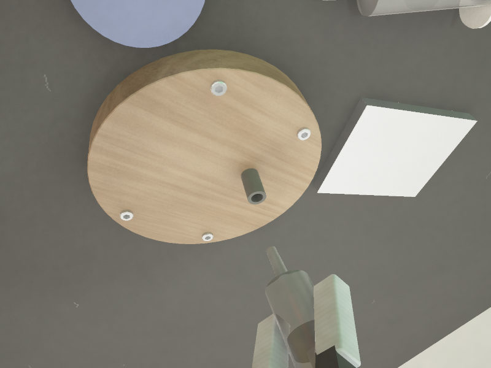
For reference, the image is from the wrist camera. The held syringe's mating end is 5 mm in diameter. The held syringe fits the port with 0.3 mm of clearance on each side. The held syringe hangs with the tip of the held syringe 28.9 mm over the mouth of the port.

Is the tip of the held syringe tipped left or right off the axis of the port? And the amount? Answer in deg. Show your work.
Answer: Tip at [270, 249]
30 mm back along its center line: [301, 316]
If it were straight, that would be at [294, 321]
The difference has a component of 8.6 px right
At about 2.94 px/mm, that's 8.6 / 2.94 = 2.9 mm
Its back end leans asin(2.9 / 30) = 6° that way, so its tip points left
Answer: Left, 6°

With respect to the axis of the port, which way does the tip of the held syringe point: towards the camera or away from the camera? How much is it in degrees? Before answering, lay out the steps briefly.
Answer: If it were straight, the held syringe would be seen about 58° from end-on
It's seen about 54° from end-on
Its back end leans 58 - 54 = 4° towards the camera, so its tip points away from the camera
Answer: Away, 4°

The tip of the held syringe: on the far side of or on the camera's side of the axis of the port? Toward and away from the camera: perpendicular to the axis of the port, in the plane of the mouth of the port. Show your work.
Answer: Tip at [270, 249], port at [257, 197]
Gap along the axis ≈ 28.9 mm
Pushed straight in, it lands at [253, 196]
Its miss has a component of 1.9 px towards the camera
Scale that way ≈ 1.44 px/mm
Offset = 1.9 / 1.44 = 1.3 mm
Answer: Camera's side
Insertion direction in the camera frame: [-0.22, -0.70, 0.68]
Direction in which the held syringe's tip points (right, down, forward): [-0.29, -0.62, 0.73]
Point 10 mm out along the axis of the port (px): [262, 214]
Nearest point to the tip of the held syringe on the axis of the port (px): [274, 250]
